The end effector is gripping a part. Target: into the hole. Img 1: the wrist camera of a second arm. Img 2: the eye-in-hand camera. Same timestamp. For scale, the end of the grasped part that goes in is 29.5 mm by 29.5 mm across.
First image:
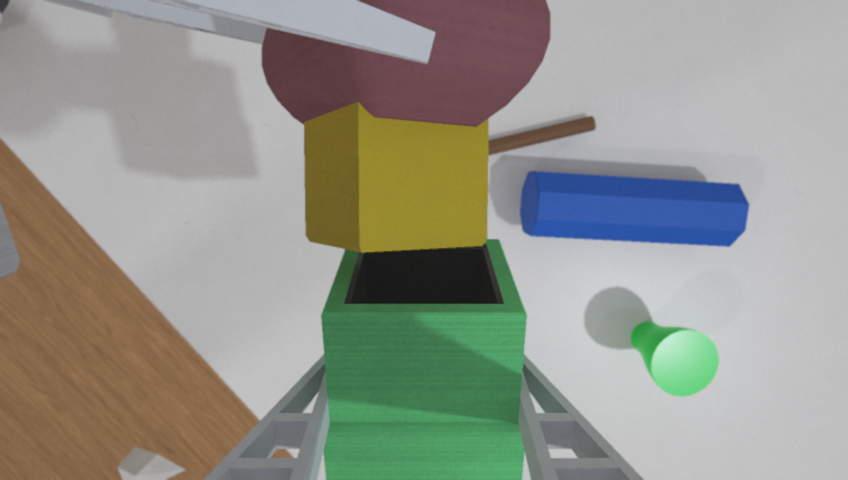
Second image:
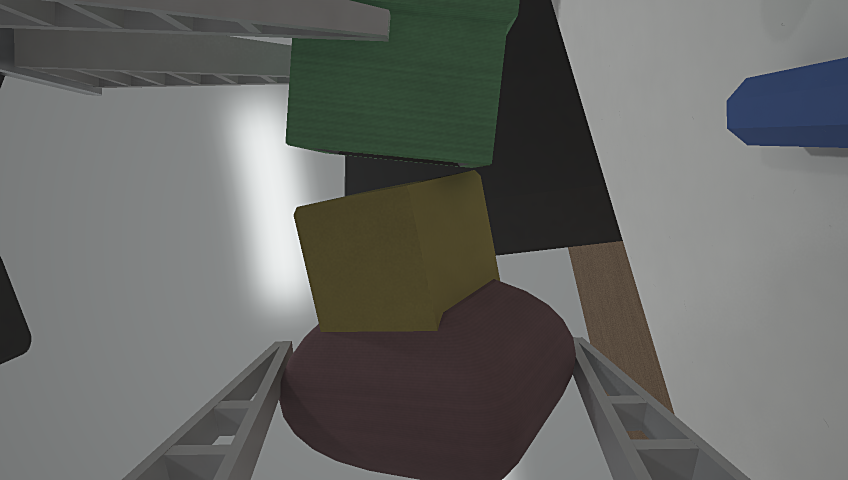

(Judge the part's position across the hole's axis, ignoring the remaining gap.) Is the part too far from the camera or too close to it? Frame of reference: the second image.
Too close to the camera, by 6.9 mm.
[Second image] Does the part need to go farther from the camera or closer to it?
Farther from the camera, by 6.9 mm.
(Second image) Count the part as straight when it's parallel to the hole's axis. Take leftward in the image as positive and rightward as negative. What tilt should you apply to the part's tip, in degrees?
-17°
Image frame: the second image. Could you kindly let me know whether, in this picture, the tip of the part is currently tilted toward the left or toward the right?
The tip is tilted toward the left.
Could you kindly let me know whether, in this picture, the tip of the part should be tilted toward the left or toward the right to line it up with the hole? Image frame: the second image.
The tip should be tilted toward the right.
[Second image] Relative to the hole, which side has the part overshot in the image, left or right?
Left
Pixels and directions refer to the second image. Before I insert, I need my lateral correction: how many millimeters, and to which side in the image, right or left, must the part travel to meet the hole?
0.7 mm, right
